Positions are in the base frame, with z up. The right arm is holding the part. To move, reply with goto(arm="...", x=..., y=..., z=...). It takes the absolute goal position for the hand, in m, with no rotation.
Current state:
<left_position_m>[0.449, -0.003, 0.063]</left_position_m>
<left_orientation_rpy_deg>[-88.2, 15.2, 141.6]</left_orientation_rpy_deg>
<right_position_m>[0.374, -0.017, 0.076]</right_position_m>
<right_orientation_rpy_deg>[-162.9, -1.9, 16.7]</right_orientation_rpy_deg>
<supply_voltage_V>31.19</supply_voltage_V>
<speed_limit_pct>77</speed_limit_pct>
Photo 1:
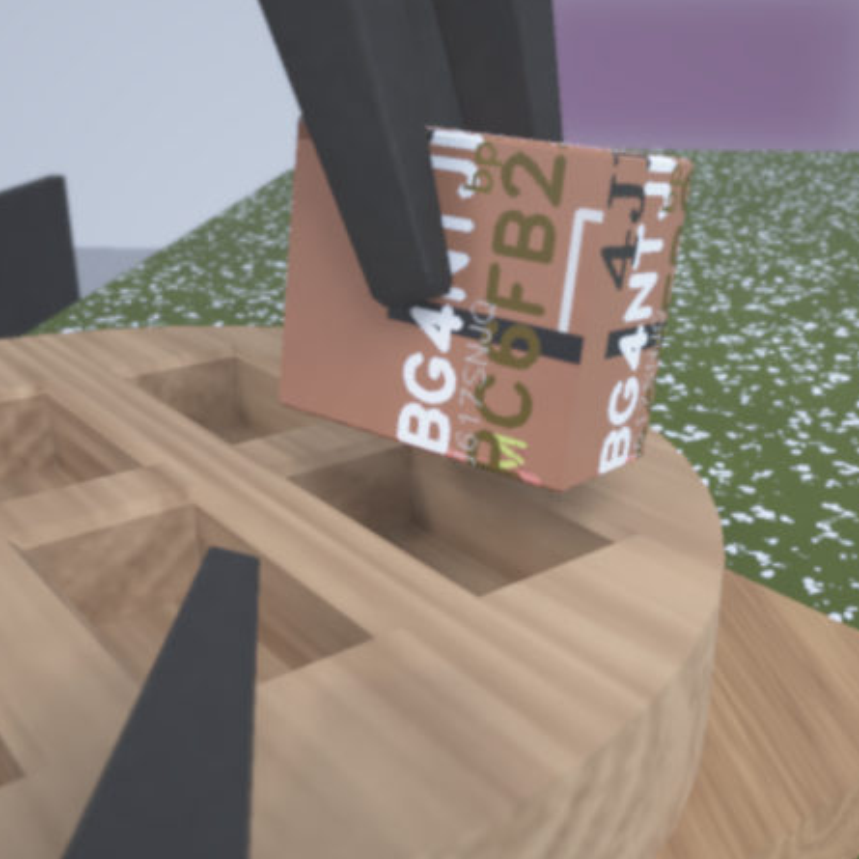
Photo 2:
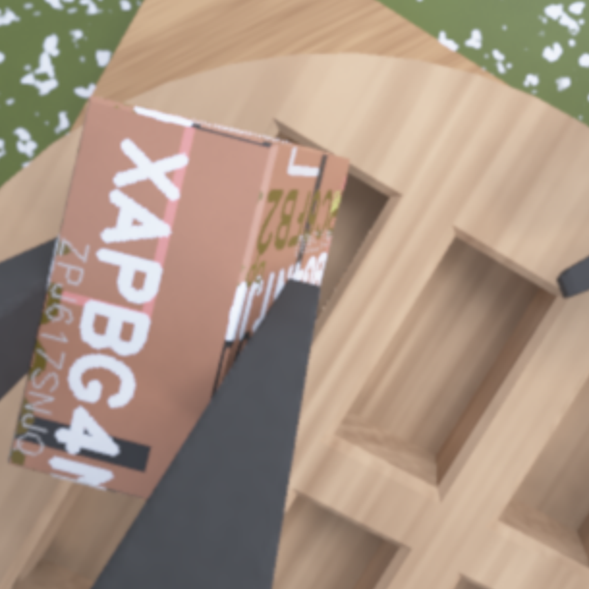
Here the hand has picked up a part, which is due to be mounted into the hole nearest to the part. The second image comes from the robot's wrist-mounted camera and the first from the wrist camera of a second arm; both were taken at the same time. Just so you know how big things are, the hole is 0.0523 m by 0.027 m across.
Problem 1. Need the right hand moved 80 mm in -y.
goto(arm="right", x=0.374, y=-0.097, z=0.076)

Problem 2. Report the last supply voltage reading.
31.19 V
